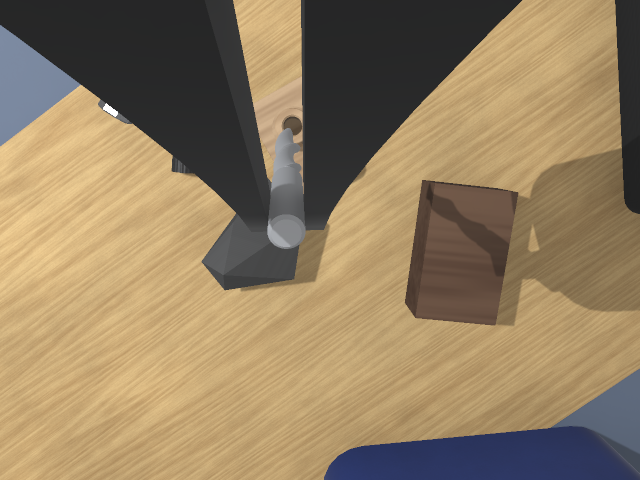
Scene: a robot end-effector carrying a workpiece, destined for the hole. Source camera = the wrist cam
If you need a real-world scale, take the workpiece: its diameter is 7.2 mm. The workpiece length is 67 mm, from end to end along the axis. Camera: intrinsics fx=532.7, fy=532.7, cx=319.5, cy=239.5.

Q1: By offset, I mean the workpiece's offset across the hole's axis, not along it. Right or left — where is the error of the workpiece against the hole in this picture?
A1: Left
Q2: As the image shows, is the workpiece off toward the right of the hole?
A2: No
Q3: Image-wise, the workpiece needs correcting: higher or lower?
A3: Higher
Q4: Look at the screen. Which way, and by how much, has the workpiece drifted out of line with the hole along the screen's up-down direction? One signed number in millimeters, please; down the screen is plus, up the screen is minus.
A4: +7 mm
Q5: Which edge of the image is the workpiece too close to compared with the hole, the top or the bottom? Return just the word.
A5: bottom
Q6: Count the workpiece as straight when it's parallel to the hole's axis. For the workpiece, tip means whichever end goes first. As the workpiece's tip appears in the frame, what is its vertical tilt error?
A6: Tip tilted up
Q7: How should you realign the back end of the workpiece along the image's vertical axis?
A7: Tilt it up
